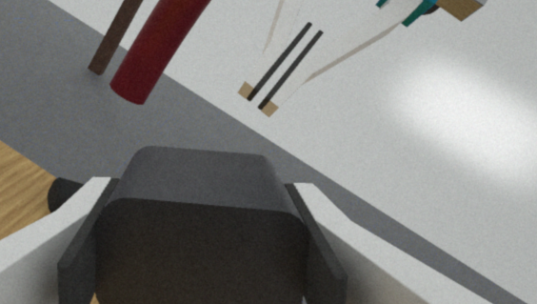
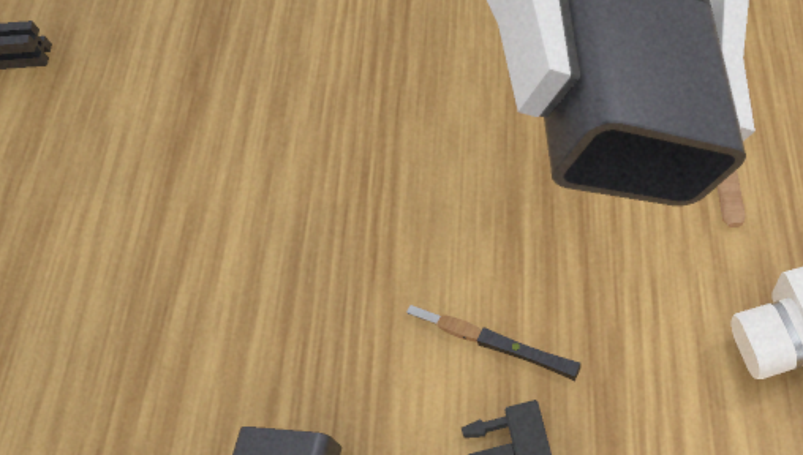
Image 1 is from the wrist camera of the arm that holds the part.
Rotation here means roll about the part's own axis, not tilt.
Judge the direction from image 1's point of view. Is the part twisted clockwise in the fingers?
yes
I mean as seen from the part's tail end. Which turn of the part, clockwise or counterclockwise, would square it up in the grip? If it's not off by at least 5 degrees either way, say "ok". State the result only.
ok
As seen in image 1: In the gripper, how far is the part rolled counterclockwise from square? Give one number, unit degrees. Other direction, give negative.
-3
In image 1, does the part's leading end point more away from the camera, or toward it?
away
